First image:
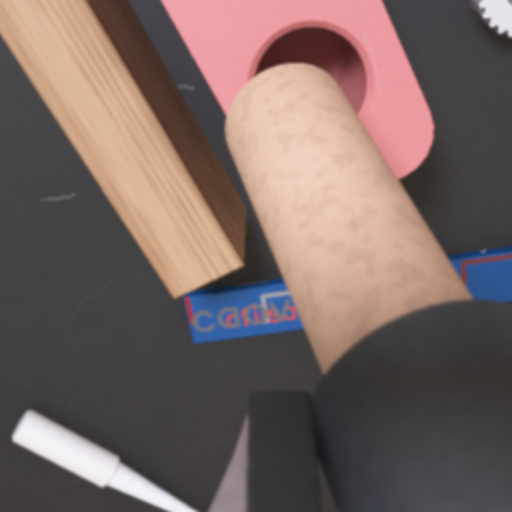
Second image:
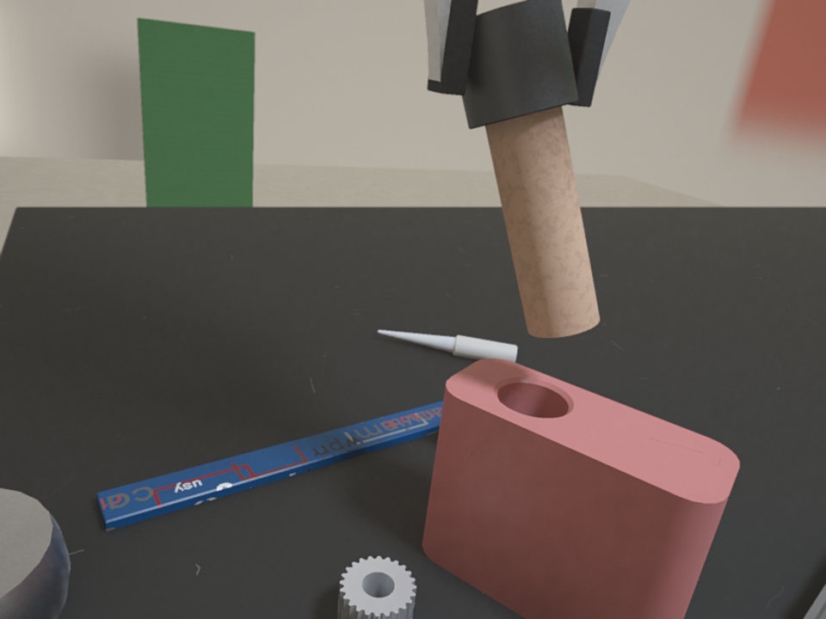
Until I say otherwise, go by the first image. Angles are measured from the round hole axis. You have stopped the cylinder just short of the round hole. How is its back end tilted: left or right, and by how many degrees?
Right, 15°
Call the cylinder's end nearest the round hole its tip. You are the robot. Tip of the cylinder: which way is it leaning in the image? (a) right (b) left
b
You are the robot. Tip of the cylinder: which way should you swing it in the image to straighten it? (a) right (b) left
a
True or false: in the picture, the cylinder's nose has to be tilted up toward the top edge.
False
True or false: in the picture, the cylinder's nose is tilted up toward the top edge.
True
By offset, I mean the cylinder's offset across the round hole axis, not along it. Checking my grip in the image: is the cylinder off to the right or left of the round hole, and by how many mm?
Left, 6.2 mm
